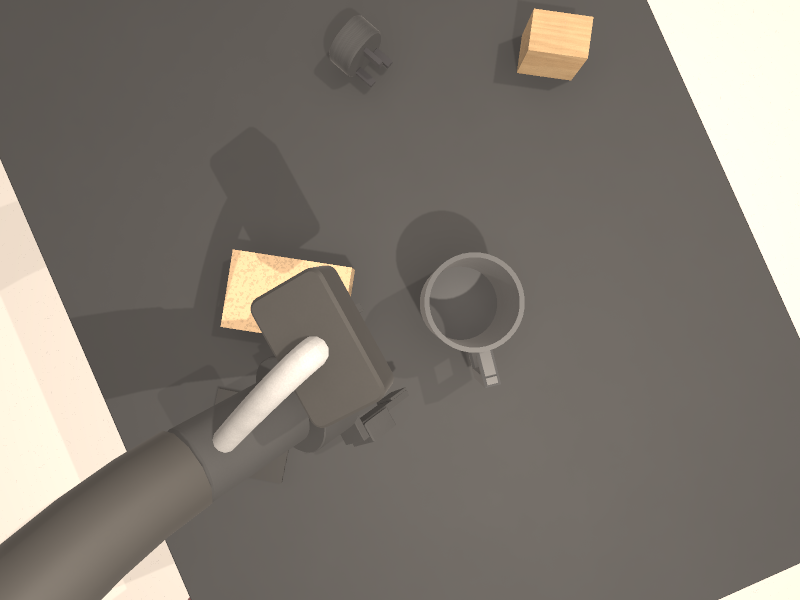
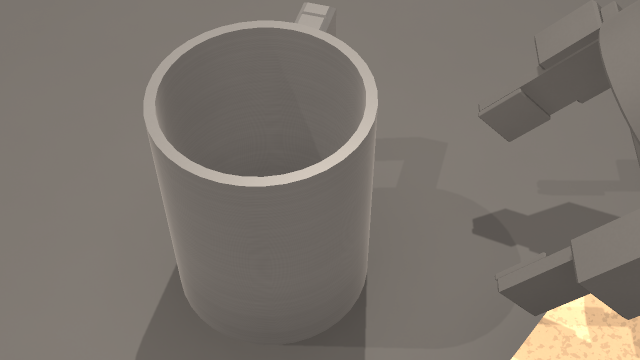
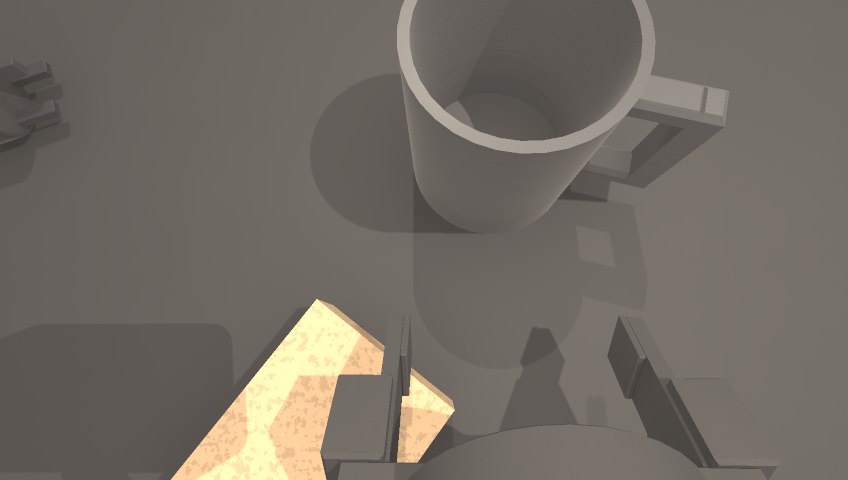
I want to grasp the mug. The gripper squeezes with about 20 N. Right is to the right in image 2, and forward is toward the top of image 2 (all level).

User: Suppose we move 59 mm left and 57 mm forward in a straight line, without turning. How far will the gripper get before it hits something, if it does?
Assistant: About 52 mm
